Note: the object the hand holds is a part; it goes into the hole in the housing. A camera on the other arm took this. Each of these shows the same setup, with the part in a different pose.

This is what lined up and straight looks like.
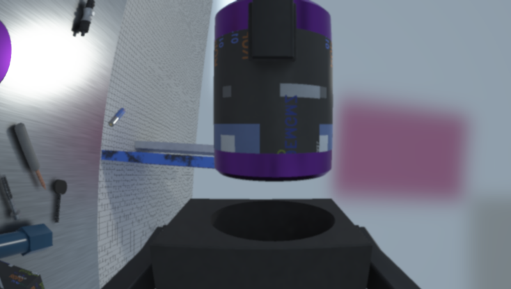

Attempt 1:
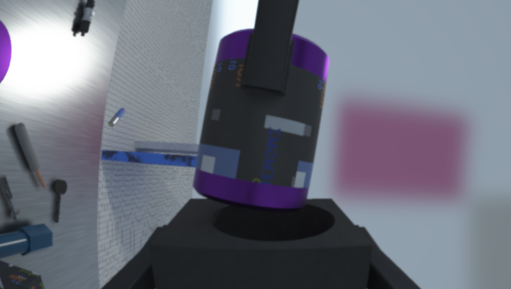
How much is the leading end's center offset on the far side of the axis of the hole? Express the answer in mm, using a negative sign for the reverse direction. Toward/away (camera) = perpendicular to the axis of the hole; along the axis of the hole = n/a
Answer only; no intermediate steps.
0.3

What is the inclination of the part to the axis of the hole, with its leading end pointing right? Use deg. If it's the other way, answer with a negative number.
-9.9

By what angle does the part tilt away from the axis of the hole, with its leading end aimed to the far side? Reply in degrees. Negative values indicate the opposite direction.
-6.3

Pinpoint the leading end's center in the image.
(248, 198)

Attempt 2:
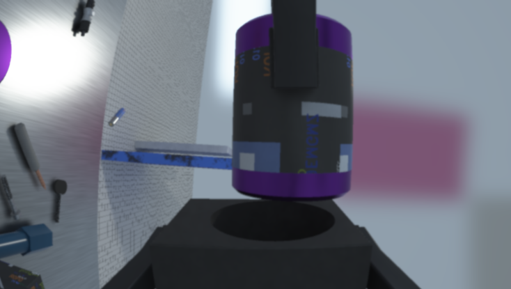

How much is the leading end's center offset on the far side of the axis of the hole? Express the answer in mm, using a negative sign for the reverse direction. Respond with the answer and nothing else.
-3.1

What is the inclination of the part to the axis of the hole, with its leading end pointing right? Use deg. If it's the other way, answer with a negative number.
-0.8

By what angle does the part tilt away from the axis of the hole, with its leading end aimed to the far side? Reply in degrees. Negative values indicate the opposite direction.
-3.6

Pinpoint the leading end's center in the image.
(291, 190)

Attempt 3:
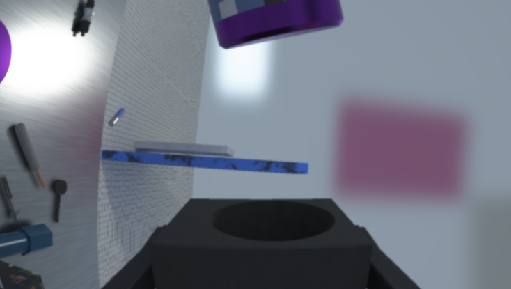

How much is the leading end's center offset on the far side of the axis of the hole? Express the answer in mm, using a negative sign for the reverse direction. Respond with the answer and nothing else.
-10.1

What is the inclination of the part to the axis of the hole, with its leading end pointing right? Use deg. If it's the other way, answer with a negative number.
12.1

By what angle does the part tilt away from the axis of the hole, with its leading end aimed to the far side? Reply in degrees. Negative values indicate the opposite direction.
14.0

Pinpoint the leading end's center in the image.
(282, 36)

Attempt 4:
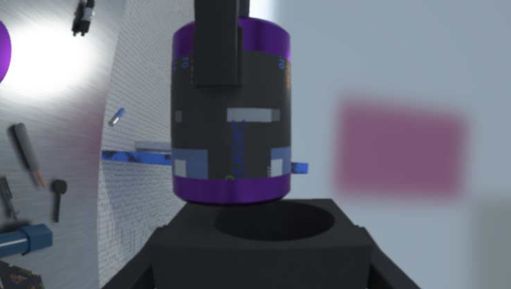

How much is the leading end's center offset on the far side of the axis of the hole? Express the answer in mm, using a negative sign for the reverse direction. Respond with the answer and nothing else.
-2.4

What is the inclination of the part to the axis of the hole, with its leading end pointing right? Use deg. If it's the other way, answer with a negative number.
0.1

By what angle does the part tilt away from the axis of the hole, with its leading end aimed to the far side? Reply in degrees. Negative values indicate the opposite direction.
-1.6

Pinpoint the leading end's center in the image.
(231, 193)

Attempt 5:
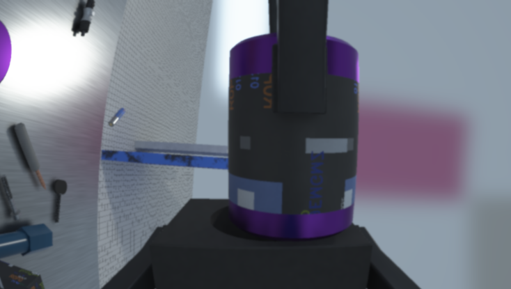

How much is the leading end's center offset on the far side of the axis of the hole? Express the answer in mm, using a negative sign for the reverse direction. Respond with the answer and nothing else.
-10.6

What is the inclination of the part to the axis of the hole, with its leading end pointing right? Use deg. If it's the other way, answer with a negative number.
-0.6

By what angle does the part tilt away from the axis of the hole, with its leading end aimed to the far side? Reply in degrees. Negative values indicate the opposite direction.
-0.5

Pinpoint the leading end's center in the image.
(290, 219)

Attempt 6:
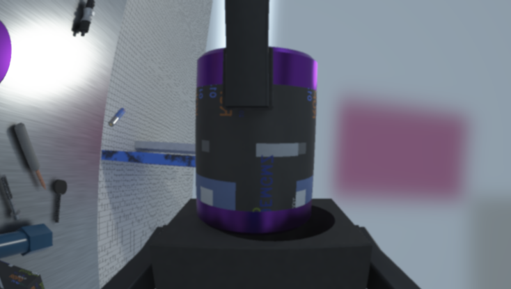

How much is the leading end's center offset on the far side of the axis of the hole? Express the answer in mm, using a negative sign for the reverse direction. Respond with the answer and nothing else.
-0.5

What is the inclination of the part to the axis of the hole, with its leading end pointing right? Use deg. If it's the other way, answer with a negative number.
-1.4

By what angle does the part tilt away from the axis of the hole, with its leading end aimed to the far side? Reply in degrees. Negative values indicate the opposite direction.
1.1

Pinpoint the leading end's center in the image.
(253, 215)

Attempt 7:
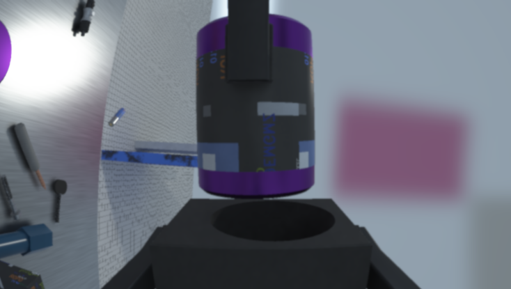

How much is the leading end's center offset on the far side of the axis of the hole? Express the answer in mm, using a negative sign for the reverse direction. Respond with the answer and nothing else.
0.1

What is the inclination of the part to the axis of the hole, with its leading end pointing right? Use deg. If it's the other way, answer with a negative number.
1.0

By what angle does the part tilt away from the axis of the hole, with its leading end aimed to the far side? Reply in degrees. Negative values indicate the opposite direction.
-1.8

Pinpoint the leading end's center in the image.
(256, 187)
